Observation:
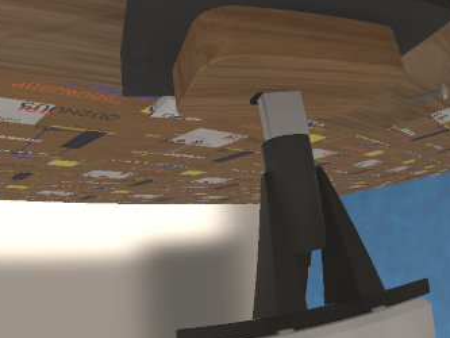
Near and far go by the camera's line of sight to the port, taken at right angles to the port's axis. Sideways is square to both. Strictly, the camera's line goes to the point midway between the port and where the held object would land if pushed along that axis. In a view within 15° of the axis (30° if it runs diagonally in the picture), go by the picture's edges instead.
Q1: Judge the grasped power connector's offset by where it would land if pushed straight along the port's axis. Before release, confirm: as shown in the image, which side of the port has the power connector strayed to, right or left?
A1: Right
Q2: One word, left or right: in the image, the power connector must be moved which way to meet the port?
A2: left
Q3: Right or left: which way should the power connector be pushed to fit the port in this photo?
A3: It should be pushed to the left.
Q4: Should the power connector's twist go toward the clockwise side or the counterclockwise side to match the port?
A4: clockwise
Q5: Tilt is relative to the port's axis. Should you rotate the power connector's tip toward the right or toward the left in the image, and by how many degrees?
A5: Toward the right, 2°
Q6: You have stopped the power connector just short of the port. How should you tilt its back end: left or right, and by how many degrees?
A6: Left, 2°
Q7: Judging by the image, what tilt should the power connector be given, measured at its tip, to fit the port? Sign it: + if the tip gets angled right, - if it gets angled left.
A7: 2°
